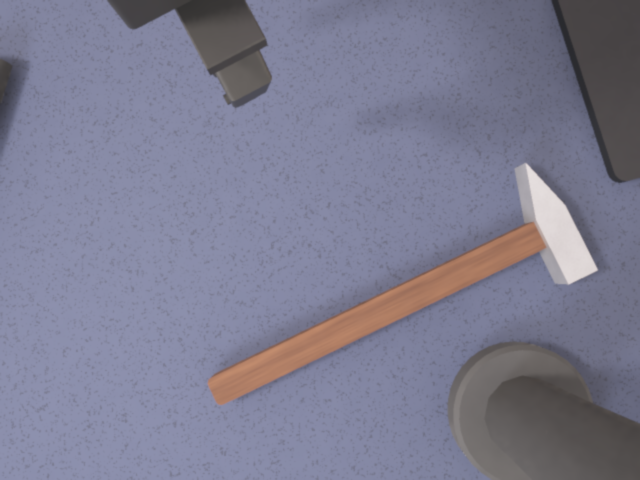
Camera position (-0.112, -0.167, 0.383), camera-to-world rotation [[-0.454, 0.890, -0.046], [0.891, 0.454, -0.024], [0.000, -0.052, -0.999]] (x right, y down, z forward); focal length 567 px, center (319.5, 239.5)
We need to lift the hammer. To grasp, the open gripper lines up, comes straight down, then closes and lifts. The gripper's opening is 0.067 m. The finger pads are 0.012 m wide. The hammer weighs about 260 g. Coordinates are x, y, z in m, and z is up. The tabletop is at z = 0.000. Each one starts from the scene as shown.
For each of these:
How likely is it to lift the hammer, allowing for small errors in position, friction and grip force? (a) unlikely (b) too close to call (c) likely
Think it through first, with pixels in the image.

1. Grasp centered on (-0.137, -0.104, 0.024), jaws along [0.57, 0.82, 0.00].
Open fingertips: (401, 232) and (452, 325)
Their height above the table: 0.024 m
Way in: clear.
Between the pads: nothing. They close 0.008 m short of it.
Answer: a

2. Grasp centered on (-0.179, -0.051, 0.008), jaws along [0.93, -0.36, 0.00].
Open fingertips: (485, 292) and (559, 224)
Their height above the table: 0.008 m
Way in: a finger hits the hammer at (561, 215).
Answer: a

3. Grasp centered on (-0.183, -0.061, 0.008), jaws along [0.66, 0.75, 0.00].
Open fingertips: (492, 200) and (532, 294)
Their height above the table: 0.008 m
Way in: clear.
The fingers overlap it by 0.008 m from their tips.
Width at the pads: 0.019 m
Once gripped, the pads press on it head-on.
Weight: about 260 g
Center of mass: (524, 244), 0.008 m horizontally from the middle of where it's gripped
The pads can hold that.
Answer: c

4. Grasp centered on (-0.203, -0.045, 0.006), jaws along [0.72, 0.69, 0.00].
Open fingertips: (530, 184) and (561, 280)
Their height above the table: 0.006 m
Way in: a finger hits the hammer at (580, 278).
Answer: a
